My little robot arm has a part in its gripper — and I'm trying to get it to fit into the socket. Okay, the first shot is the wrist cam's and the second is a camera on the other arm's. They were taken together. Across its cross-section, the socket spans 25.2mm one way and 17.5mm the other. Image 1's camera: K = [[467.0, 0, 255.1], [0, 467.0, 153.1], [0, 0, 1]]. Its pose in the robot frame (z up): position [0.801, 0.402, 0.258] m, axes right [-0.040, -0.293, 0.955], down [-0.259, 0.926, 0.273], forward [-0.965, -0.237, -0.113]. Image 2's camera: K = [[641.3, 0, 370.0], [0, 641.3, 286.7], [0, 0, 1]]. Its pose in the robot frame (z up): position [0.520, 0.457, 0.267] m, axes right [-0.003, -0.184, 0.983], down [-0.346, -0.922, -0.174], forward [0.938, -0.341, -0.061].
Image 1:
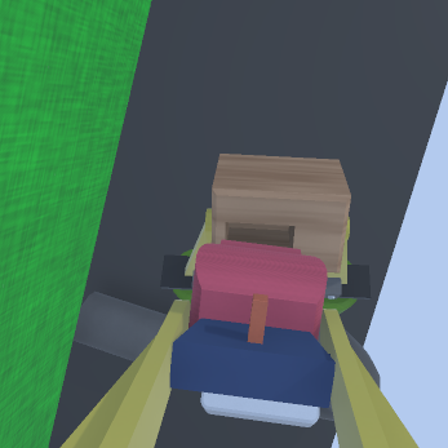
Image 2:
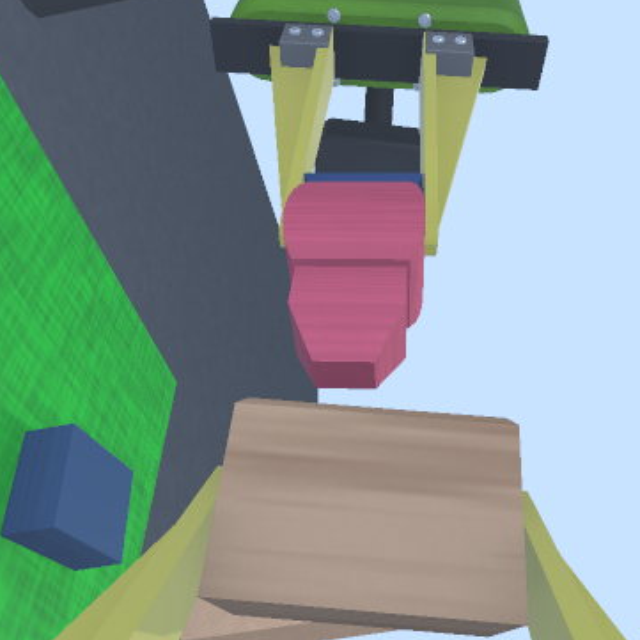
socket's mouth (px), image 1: (259,244)
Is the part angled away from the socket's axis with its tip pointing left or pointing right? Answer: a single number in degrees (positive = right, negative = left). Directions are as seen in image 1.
1
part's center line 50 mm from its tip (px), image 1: (254,331)
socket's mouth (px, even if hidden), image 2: (339,424)
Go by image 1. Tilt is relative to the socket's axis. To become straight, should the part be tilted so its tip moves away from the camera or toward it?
It should be tilted so its tip moves toward the camera.
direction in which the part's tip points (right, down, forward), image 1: [0.03, -0.14, 0.99]
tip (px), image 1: (258,256)
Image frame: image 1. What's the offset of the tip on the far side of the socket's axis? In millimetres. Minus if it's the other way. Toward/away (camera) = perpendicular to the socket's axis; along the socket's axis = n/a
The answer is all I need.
-3.1
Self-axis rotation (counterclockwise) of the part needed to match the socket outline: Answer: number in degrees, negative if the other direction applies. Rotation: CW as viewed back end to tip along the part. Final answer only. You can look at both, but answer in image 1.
4
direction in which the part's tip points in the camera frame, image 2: [-0.05, 0.68, -0.73]
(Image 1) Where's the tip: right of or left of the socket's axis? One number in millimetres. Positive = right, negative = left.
-0.1
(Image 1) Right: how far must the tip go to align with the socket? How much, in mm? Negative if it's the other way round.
0.1
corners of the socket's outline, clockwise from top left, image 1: (225,222), (295,225), (291,265), (224,262)
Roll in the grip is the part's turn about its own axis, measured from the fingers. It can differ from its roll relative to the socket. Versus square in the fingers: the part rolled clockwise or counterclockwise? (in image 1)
clockwise
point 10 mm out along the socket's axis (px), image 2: (344,376)
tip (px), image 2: (344,375)
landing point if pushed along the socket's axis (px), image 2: (338,429)
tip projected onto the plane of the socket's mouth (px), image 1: (258,237)
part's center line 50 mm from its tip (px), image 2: (360,225)
